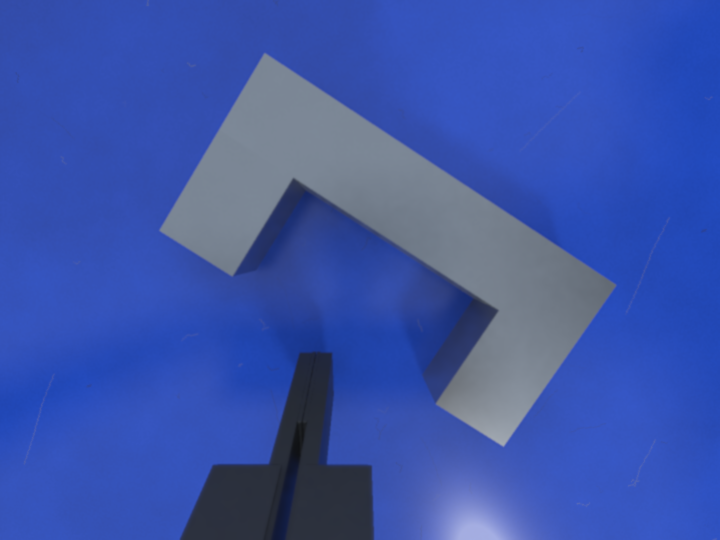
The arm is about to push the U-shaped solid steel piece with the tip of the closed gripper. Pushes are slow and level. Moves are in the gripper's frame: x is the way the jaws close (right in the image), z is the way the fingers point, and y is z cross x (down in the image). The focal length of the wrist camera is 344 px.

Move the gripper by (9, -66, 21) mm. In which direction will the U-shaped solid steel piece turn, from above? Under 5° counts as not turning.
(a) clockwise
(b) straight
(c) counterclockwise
a

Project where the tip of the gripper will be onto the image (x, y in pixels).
(344, 153)

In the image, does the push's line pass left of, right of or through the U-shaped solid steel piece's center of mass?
Left of it

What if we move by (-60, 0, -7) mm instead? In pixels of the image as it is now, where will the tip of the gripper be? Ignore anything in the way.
(115, 387)

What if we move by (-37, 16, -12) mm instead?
(196, 440)

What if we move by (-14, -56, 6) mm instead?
(261, 194)
